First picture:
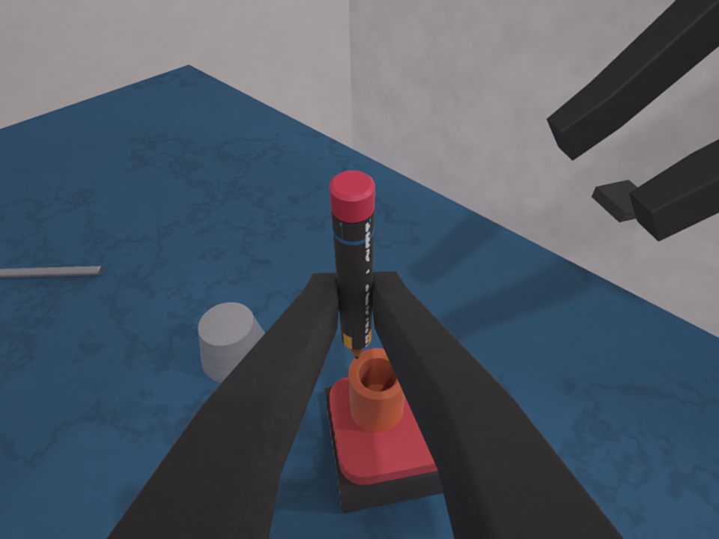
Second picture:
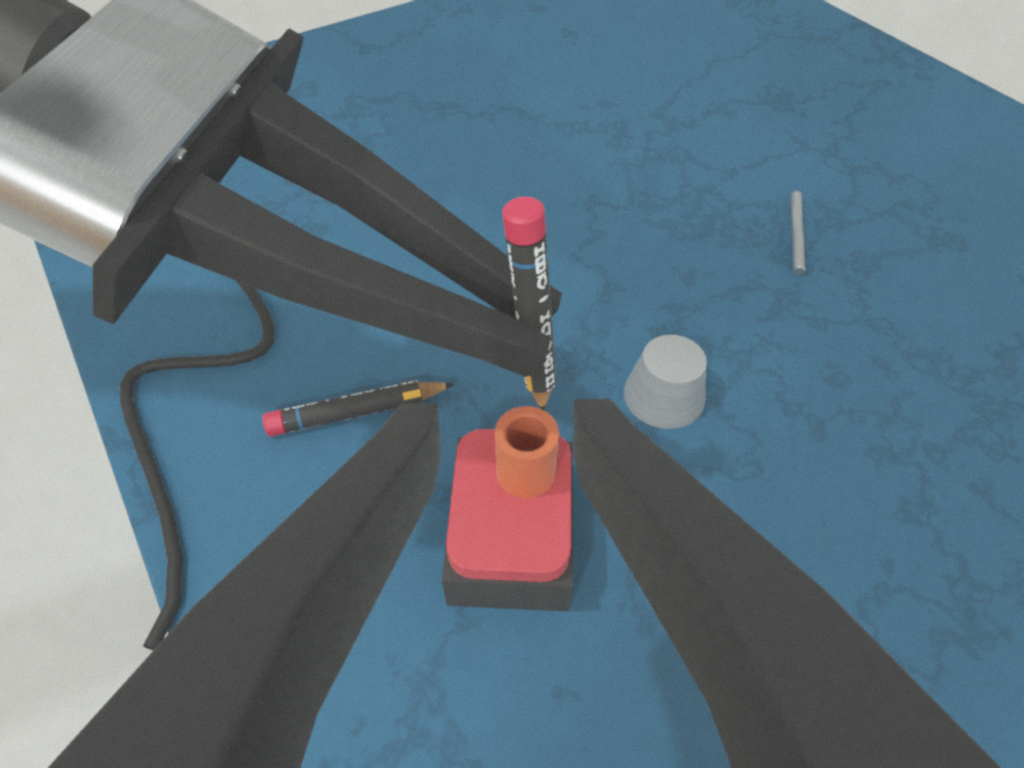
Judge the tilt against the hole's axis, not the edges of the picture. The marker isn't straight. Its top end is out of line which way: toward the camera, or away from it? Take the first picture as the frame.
toward

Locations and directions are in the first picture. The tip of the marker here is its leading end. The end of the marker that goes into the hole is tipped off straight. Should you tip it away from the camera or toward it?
toward

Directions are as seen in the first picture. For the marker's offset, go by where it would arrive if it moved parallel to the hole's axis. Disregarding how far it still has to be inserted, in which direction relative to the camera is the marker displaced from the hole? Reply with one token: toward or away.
away

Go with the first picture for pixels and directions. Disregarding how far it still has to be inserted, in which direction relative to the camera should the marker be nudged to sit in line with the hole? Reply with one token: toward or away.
toward

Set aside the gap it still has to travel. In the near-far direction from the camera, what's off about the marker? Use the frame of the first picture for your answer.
It's too far from the camera.

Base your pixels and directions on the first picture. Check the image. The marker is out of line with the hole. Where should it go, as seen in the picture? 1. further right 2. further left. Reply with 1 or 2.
1

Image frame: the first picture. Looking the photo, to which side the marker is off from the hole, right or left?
Left

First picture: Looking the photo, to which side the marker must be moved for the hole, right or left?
Right
